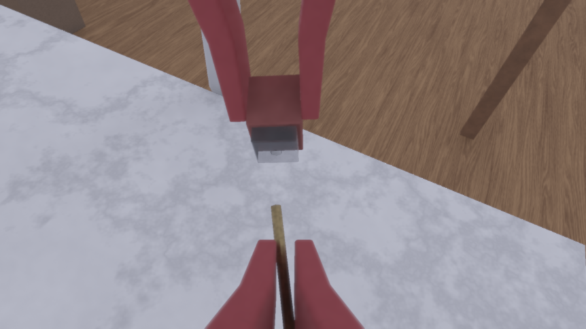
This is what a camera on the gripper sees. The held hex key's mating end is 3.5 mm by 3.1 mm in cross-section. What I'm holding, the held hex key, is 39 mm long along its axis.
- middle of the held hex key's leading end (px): (275, 206)
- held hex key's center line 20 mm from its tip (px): (283, 275)
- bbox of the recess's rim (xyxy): [270, 150, 281, 155]
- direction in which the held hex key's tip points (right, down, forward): [-0.13, -0.89, 0.44]
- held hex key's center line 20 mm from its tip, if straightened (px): (274, 276)
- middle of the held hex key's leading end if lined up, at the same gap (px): (274, 203)
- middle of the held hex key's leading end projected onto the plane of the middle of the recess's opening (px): (276, 156)
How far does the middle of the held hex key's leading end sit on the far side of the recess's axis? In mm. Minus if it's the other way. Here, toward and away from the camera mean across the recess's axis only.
+2.5
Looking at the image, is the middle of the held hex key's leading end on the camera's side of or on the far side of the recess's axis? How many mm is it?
2.5 mm to the far side
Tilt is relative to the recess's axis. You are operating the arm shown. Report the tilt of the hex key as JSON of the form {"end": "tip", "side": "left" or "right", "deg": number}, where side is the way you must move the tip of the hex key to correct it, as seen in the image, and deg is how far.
{"end": "tip", "side": "right", "deg": 7}
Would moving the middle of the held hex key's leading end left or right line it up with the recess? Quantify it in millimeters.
0.3 mm left
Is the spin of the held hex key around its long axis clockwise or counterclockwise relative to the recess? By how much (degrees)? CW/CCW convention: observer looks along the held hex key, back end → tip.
Unclear from this view: somewhere between 11° clockwise and 28° counterclockwise. A closer look or another angle would help.
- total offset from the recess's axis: 2.5 mm
